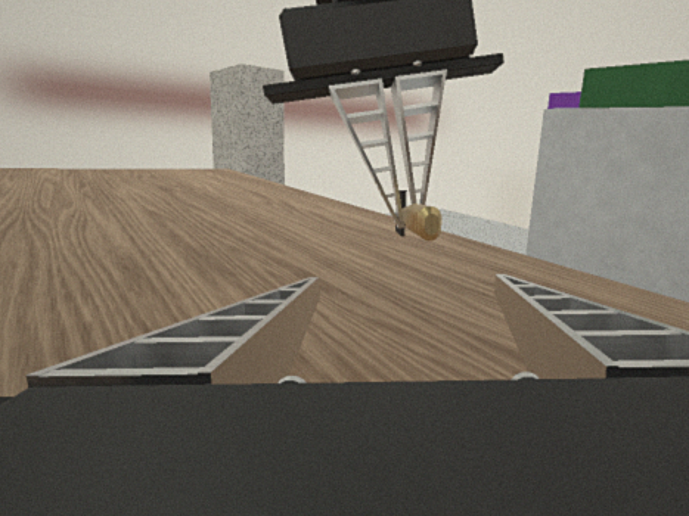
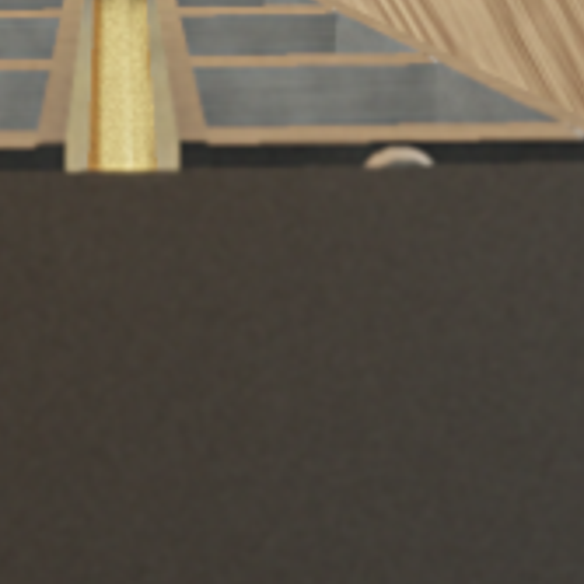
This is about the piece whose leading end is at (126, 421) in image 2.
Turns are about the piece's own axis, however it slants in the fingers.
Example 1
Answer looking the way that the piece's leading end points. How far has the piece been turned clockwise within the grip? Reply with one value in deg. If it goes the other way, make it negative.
-12

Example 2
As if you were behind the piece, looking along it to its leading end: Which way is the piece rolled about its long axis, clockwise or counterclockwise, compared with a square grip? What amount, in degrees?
counterclockwise, 12 deg

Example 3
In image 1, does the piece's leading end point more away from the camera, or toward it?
toward

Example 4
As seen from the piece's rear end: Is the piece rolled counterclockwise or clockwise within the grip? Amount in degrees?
counterclockwise, 12 deg
